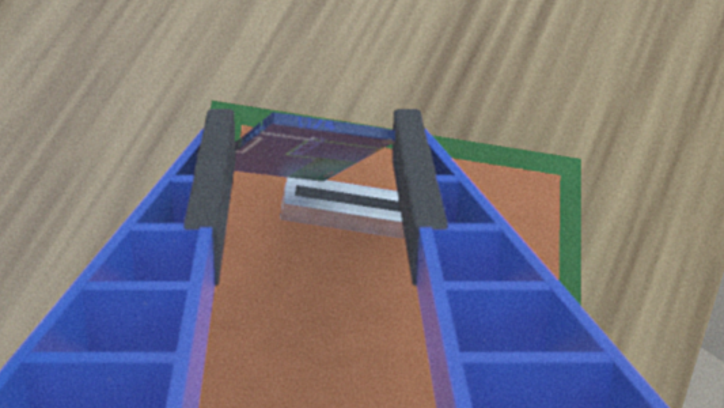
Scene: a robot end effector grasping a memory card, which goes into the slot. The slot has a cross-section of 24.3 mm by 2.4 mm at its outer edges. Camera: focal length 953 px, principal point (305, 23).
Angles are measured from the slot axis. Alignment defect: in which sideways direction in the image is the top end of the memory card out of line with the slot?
Right
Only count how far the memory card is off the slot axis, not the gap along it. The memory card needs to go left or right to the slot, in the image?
Right
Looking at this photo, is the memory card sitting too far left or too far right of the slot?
It's sitting too far left.
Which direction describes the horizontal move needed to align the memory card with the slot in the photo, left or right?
Right
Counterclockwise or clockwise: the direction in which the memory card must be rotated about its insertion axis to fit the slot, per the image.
clockwise
